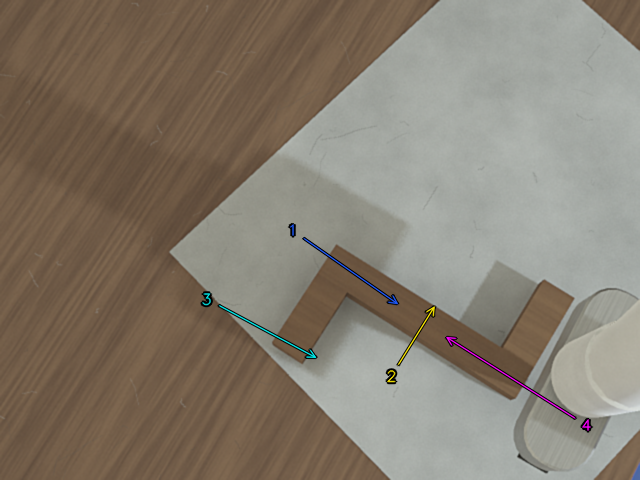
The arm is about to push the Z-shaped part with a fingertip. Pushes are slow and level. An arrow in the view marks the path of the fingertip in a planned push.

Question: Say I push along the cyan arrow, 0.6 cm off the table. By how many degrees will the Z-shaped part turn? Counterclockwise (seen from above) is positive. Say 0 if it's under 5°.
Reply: 9

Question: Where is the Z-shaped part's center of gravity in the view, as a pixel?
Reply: [423, 321]
